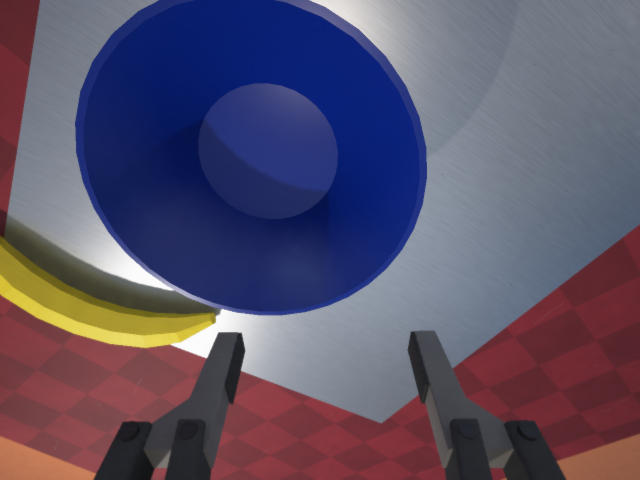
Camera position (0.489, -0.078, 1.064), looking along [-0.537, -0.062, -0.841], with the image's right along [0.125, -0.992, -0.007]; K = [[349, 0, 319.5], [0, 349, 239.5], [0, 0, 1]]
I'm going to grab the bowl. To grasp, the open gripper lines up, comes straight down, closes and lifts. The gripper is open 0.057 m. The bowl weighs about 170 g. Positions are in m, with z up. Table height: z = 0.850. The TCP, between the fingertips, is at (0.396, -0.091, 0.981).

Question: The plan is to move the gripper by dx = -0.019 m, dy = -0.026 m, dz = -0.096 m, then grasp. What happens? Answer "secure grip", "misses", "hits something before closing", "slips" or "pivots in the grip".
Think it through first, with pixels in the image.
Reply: Open fingertips: (315, 243) and (409, 242)
Their height above the table: 0.035 m
Way in: clear.
The fingers overlap it by 0.019 m from their tips.
Width at the pads: 0.027 m
Once gripped, the pads press on it about 30° from head-on.
Weight: about 170 g
Center of mass: (264, 169), 0.076 m horizontally from the middle of where it's gripped
That's more twist than the pads can resist.
Answer: pivots in the grip

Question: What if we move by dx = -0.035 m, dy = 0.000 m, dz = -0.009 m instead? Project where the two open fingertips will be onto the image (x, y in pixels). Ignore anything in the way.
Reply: (247, 380) and (382, 380)

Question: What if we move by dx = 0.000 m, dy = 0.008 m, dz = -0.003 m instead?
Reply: (224, 331) and (385, 330)

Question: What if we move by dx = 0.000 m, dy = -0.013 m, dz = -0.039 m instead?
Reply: (289, 274) and (418, 273)

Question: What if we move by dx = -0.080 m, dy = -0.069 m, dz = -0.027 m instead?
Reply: (378, 414) and (483, 414)

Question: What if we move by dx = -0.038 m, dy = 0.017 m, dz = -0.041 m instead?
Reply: (223, 325) and (338, 324)

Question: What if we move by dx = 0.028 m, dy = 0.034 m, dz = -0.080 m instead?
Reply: (205, 168) and (321, 166)

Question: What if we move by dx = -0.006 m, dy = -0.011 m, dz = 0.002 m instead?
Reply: (275, 360) and (437, 359)

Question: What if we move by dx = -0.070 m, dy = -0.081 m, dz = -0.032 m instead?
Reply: (403, 396) and (509, 396)
